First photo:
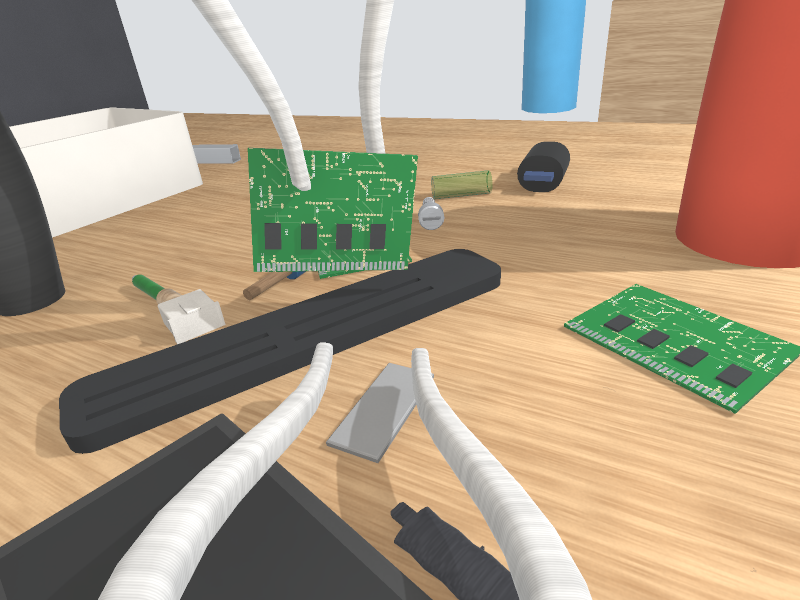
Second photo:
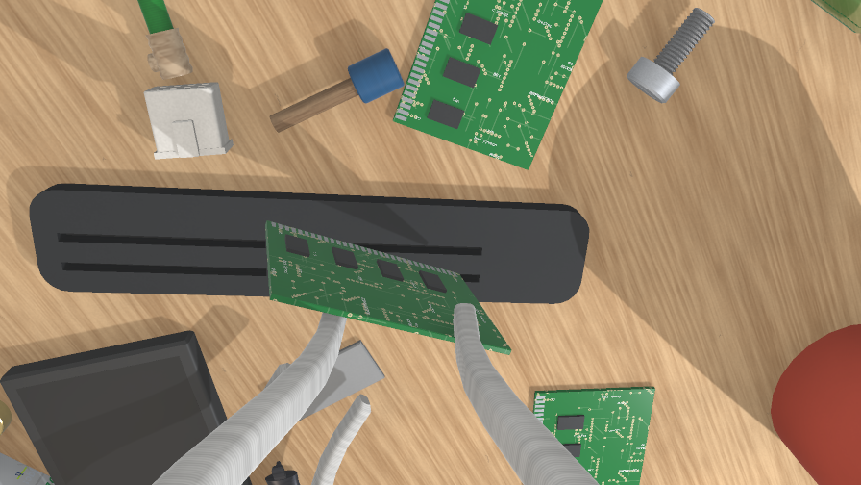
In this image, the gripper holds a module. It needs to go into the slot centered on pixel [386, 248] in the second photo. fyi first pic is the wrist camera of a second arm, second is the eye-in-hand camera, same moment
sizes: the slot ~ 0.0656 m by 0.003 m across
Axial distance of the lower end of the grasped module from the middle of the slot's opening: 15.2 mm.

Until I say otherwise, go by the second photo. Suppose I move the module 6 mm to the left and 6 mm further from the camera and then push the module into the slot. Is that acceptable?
No. That move goes the wrong way. Tilt the module's back end 10° to the left, pivoting on its leading end. Twist it 18° anticlockwise, as seen from its back end. Shift the module 6 mm to the right and 6 mm further from the camera. Then guide it straight in.
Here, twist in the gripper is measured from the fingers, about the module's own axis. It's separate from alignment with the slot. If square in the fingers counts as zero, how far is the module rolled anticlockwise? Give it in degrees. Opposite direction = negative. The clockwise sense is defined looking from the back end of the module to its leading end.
-18
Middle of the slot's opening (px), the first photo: (356,301)
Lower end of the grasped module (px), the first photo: (333,270)
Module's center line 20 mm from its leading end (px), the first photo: (334,224)
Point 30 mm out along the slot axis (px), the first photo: (347,237)
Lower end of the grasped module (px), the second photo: (367,250)
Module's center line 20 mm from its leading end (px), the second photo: (379,277)
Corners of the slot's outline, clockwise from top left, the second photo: (288,240), (482,247), (481,255), (288,249)
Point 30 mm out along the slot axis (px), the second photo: (387,287)
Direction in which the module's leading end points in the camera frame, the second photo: [-0.26, -0.38, 0.89]
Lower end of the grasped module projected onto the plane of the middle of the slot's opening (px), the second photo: (368,232)
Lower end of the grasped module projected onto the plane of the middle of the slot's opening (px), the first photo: (338,301)
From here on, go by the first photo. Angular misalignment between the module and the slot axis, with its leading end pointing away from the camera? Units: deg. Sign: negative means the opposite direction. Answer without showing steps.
-4
